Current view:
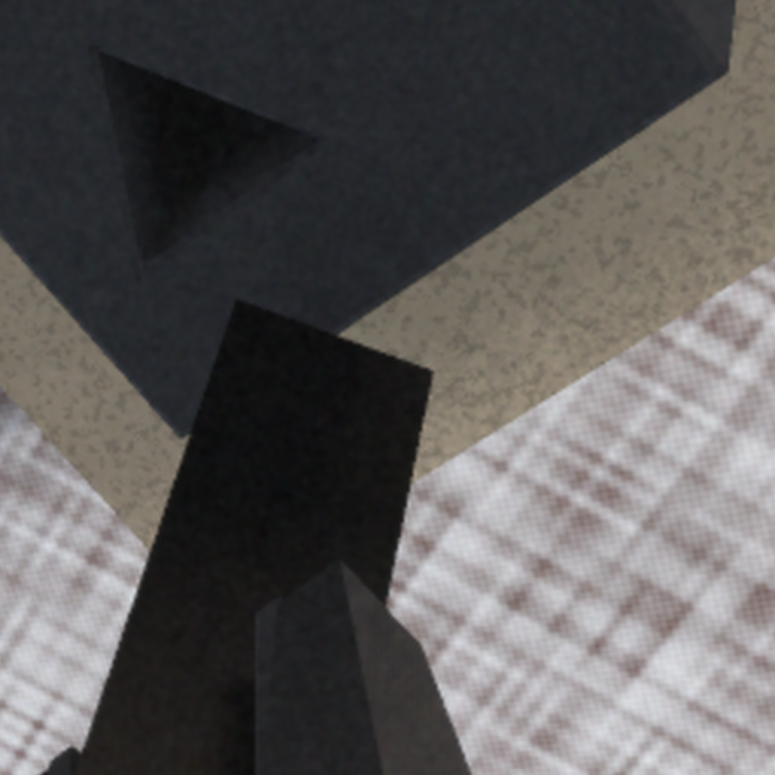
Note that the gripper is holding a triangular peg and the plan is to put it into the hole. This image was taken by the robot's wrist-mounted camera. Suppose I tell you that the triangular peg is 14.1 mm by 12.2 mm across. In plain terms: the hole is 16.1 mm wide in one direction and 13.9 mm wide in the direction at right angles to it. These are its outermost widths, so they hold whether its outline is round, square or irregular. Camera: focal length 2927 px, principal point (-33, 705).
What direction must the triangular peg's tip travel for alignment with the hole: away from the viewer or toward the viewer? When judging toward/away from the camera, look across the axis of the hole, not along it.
Toward
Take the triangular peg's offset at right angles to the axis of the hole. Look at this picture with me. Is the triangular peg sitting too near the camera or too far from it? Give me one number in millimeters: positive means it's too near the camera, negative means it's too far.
-9 mm
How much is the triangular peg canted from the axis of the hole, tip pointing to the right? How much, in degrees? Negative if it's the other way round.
-1
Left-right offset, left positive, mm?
-14 mm
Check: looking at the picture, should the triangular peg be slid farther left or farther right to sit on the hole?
Farther left
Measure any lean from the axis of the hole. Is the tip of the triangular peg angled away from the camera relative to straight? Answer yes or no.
yes
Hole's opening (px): (184, 156)
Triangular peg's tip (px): (314, 385)
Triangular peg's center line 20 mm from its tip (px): (274, 529)
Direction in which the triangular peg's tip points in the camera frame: [0.22, -0.54, 0.81]
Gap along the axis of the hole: 7 mm
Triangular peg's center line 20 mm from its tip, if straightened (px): (265, 535)
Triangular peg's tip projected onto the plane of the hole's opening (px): (329, 340)
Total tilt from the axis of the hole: 2°
